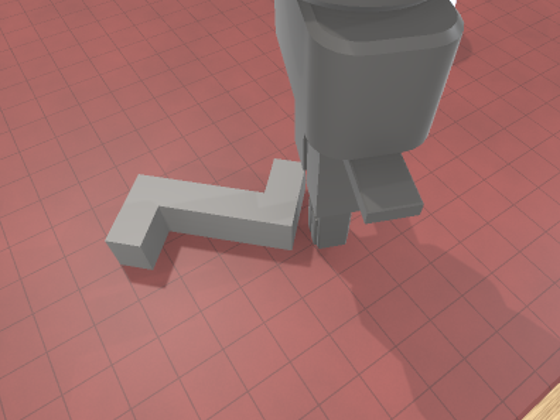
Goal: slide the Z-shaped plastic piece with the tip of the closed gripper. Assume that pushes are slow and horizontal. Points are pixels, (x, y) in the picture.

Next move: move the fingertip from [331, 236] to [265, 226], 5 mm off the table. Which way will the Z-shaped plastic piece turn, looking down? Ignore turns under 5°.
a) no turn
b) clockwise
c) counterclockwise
a
